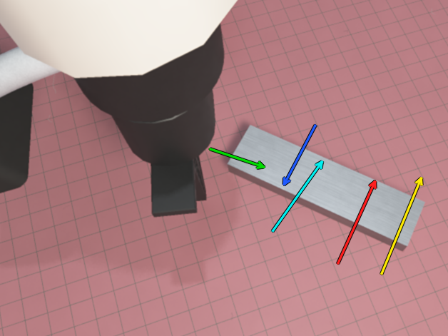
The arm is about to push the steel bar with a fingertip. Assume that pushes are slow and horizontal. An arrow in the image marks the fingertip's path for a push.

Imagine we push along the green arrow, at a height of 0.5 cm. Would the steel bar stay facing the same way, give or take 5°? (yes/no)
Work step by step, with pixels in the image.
The push goes from (210, 149) to (263, 166).
In the image, it goes mostly right.
The center of mass is at (324, 186).
The push's line passes through the center of mass.
Pushing right, through the center of mass, slides it with almost no turn.
Answer: yes
